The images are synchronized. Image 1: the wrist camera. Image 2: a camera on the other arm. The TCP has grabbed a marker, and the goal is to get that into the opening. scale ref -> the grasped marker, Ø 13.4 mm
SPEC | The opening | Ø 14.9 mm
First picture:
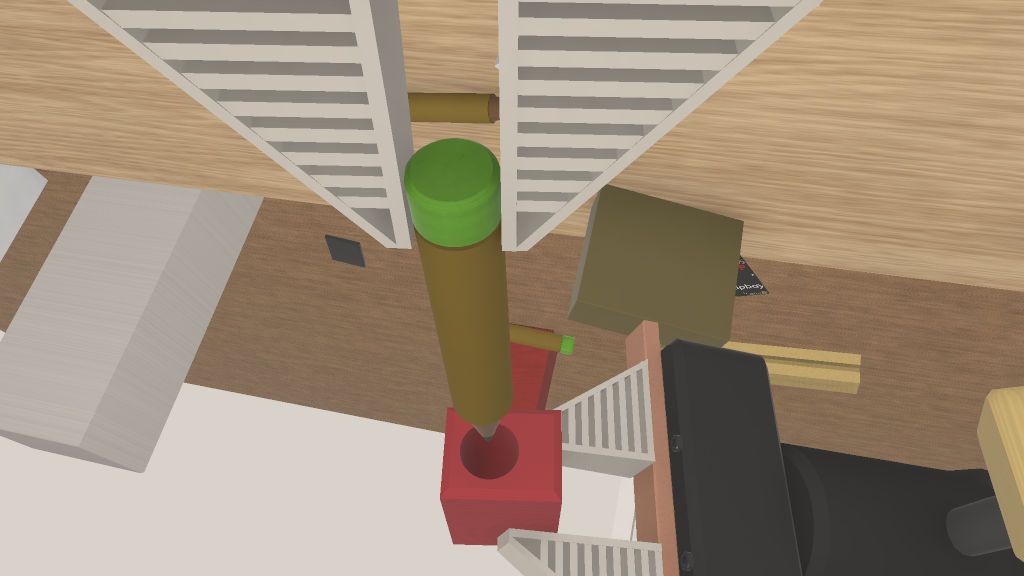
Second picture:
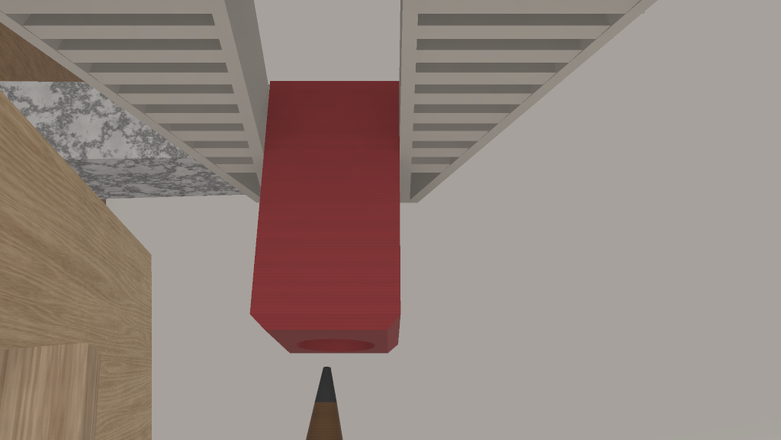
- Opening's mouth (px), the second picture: (335, 345)
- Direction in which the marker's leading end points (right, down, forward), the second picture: [0.00, -0.94, 0.35]
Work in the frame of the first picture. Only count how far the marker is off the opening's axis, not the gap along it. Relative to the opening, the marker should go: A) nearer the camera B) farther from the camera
A
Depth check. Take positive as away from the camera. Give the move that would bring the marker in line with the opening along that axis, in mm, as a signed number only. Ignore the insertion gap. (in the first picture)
-1
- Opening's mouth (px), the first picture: (489, 450)
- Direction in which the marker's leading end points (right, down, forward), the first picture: [0.03, 0.54, 0.84]
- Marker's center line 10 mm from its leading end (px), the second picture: (324, 424)
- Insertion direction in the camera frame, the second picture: [0.00, -0.93, 0.36]
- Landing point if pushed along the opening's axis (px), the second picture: (327, 345)
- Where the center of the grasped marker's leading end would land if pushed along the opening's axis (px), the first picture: (488, 444)
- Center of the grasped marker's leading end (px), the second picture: (327, 367)
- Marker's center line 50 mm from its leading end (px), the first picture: (475, 341)
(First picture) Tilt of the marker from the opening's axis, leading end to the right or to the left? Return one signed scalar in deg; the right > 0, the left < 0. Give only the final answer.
0.9
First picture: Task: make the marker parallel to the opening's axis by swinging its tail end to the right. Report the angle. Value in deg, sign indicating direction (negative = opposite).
0.9
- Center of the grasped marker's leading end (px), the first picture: (488, 438)
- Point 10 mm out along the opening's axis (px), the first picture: (488, 435)
